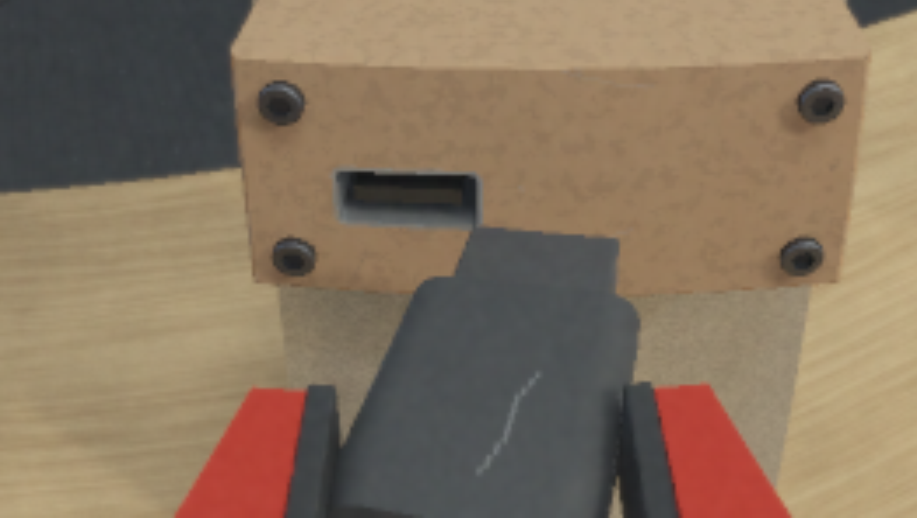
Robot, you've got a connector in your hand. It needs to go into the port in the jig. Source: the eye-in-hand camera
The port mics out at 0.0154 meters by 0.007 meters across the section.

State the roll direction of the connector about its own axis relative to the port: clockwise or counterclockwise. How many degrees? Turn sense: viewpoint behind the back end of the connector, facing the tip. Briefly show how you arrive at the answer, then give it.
Across its tip, its midline runs from (472,248) to (618,261)
Matched to the port, that would run from (472,248) to (618,261)
So it's rolled about 0°
Answer: 0°
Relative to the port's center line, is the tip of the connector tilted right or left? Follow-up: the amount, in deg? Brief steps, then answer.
Tip at (544,255)
30 mm back along its center line: (483,456)
If it were straight, that would be at (545,463)
The difference has a component of 61.8 px left
At about 12.69 px/mm, that's 61.8 / 12.69 = 4.9 mm
Its back end leans asin(4.9 / 30) = 9° that way, so its tip points right
Answer: right, 9°
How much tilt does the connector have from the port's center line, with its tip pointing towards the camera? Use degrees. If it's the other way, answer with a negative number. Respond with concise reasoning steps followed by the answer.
If it were straight, the connector would be seen about 37° from end-on
It's seen about 37° from end-on
Its back end leans 37 - 37 = 0°
Answer: 0
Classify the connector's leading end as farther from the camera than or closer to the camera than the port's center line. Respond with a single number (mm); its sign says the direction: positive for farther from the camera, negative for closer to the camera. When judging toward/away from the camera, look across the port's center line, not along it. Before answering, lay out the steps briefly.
Tip at (544,255), port at (407,199)
Gap along the axis ≈ 11.3 mm
Pushed straight in, it lands at (544,196)
Its miss has a component of 14.1 px closer to the camera
Scale that way ≈ 7.27 px/mm
Offset = 14.1 / 7.27 = 1.9 mm
Answer: -1.9
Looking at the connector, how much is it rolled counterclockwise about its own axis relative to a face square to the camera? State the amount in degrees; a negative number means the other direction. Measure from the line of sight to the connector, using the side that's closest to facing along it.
+11
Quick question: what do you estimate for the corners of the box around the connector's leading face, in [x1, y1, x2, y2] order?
[472, 223, 619, 286]
